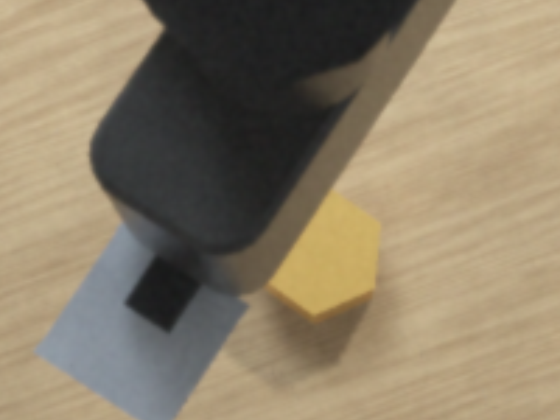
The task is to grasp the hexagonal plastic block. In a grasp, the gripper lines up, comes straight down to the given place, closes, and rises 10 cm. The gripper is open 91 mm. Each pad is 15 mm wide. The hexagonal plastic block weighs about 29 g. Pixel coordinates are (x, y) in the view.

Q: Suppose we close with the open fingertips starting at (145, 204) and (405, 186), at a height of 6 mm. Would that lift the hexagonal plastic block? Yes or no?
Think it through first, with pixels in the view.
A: Way in: clear.
The fingers overlap it by 19 mm from their tips.
They only catch its edge, so the first finger pushes it aside.
Answer: No
